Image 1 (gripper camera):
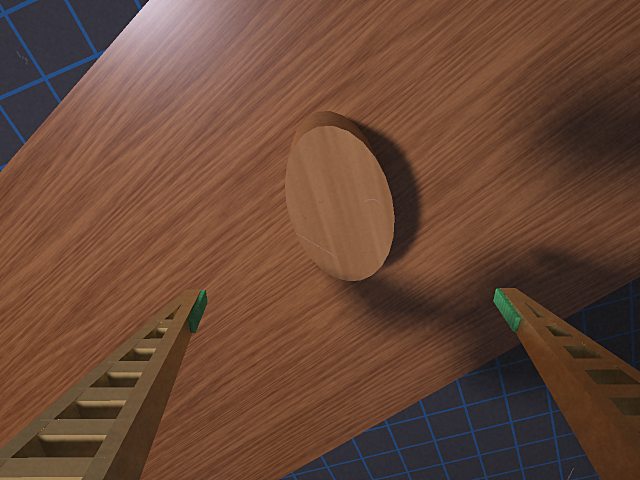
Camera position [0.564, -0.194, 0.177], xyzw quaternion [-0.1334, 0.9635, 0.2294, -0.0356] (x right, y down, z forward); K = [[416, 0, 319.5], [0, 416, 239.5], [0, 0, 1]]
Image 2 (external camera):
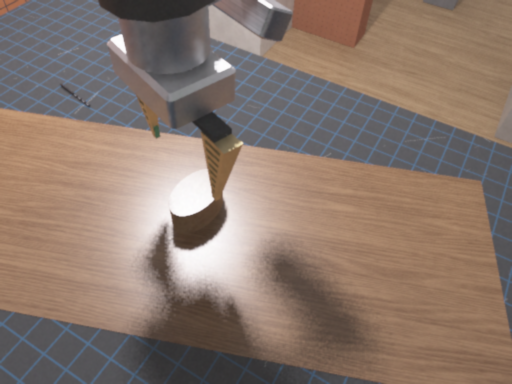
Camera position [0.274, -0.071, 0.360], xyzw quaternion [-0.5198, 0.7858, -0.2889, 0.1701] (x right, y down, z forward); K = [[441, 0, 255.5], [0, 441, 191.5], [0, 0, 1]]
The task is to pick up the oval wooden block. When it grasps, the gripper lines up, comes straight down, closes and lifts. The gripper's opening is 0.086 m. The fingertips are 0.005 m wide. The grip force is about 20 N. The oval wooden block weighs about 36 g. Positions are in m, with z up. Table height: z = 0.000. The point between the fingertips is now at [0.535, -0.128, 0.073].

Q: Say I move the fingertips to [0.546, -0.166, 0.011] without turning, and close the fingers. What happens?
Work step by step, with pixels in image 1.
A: Open fingertips: [230, 120] and [451, 120]
Their height above the table: 0.011 m
Way in: clear.
The fingers overlap it by 0.018 m from their tips.
They meet a corner or a slope.
That's too steep for friction to hold.
Answer: It slips out as the fingers close.

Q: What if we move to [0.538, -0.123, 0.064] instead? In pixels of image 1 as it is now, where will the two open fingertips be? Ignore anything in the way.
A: [202, 290] and [468, 288]

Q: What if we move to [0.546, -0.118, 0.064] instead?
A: [174, 298] and [438, 297]
